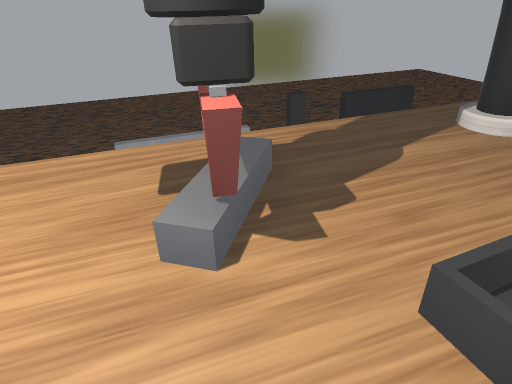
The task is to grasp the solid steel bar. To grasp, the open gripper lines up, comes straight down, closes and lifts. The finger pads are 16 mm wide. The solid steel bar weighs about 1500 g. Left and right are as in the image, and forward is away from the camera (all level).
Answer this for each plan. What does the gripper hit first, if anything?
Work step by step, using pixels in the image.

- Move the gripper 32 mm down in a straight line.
Path of the gripper's tip: (219, 166) to (222, 201)
Height above the table: 36 mm to 5 mm
After 6 mm, a finger hits the solid steel bar at (213, 203).
Answer: The solid steel bar
